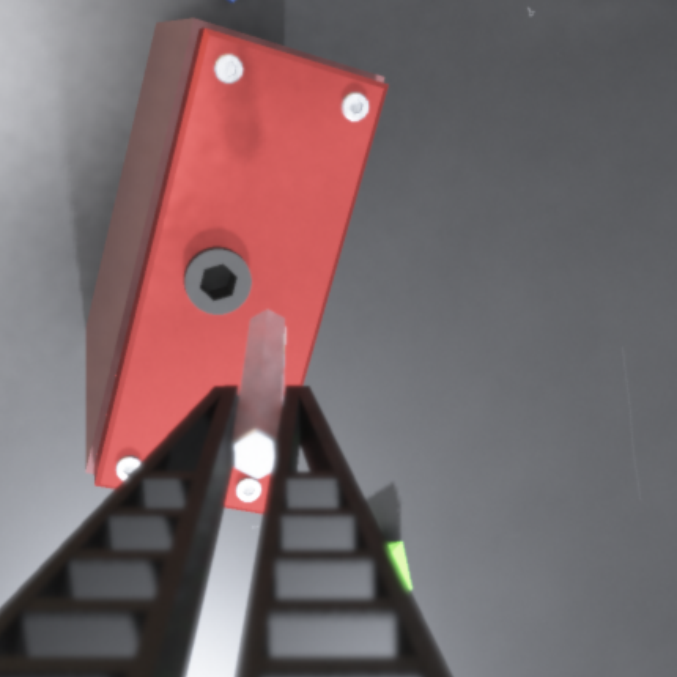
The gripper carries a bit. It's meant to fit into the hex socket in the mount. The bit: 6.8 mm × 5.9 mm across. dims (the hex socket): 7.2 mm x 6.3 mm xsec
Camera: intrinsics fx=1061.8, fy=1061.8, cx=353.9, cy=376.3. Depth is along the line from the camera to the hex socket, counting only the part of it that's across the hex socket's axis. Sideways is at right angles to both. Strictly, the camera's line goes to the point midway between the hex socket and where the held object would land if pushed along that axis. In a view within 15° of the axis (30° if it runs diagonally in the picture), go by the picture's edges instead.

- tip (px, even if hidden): (268, 327)
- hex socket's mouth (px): (218, 282)
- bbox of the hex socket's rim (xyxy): [200, 264, 236, 300]
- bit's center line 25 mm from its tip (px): (263, 377)
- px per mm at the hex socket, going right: 5.4
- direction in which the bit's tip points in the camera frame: [-0.05, -0.34, 0.94]
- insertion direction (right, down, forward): [-0.23, -0.30, 0.92]
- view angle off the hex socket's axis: 14.2°

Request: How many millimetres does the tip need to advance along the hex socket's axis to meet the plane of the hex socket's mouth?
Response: Can't tell exactly when looking along the axis: roughly 8 to 29 mm. A look from the side would settle it.
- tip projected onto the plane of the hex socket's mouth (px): (252, 301)
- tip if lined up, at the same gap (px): (231, 306)

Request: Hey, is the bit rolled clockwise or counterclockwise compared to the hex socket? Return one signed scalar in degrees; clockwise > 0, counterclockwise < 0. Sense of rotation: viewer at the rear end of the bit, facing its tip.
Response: -16.8

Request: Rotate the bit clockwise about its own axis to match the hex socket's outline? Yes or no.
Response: yes

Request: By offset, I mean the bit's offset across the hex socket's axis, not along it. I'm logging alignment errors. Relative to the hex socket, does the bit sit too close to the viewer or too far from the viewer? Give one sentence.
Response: It sits too far from the viewer.

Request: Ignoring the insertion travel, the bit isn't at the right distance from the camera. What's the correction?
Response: Bring it closer to the camera.

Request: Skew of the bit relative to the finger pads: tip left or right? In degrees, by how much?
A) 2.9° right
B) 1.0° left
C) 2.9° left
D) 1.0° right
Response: C
